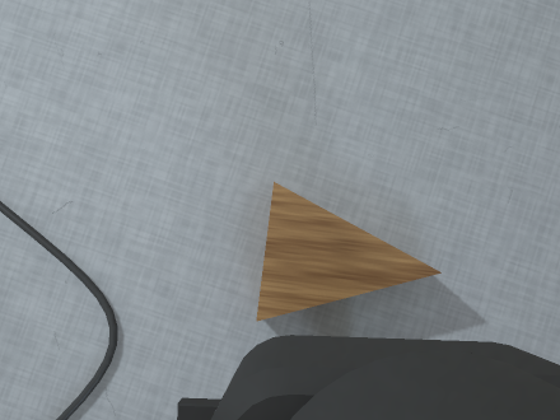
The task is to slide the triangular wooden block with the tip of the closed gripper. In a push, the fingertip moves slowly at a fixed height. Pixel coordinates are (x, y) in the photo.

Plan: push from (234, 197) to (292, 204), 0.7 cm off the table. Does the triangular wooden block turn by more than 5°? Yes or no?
Yes
